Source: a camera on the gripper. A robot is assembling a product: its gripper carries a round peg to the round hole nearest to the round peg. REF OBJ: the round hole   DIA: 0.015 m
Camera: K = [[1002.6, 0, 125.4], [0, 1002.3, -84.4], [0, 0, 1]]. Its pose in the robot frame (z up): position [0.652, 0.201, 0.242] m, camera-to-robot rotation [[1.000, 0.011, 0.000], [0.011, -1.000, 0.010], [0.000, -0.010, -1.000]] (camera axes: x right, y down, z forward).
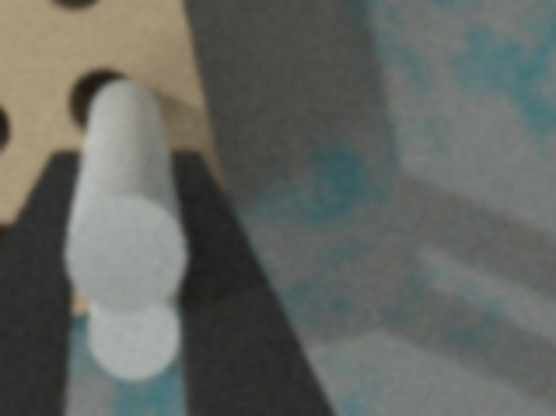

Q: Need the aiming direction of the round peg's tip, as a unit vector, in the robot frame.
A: [0.00, 0.00, -1.00]
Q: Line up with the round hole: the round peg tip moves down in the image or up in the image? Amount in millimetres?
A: Up, 2.1 mm
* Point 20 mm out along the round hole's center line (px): (102, 121)
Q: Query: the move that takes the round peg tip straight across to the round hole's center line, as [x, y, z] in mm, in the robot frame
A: [-4.6, 2.0, 0.0]
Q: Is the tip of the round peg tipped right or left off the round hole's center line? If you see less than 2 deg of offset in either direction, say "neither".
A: neither
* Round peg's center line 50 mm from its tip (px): (125, 172)
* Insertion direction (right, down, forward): [0.00, 0.01, 1.00]
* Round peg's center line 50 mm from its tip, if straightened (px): (125, 172)
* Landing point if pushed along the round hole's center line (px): (125, 113)
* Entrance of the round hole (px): (104, 103)
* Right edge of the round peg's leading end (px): (159, 114)
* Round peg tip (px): (125, 114)
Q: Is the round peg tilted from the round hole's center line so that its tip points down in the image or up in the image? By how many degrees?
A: 0 deg
